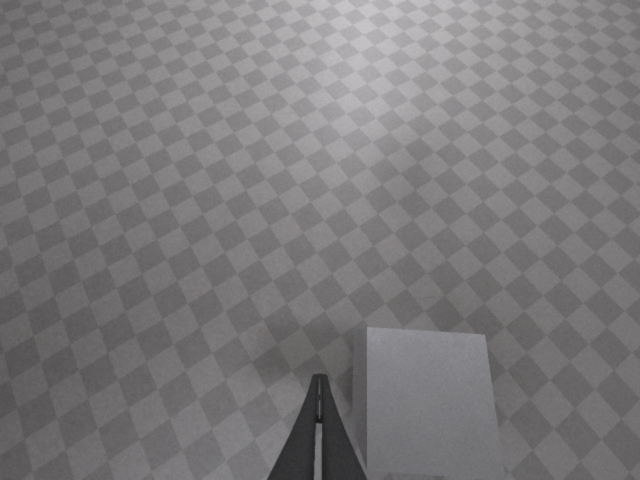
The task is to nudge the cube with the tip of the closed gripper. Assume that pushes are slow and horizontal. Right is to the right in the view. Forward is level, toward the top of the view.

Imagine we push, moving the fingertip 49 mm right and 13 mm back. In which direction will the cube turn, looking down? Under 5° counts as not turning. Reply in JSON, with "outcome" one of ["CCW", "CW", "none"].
{"outcome": "CCW"}

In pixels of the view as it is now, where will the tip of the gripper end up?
(404, 403)

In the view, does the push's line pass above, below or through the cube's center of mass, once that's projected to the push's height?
Below it

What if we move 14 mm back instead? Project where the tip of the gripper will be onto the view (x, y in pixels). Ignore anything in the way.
(319, 404)

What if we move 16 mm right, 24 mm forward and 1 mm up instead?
(345, 334)
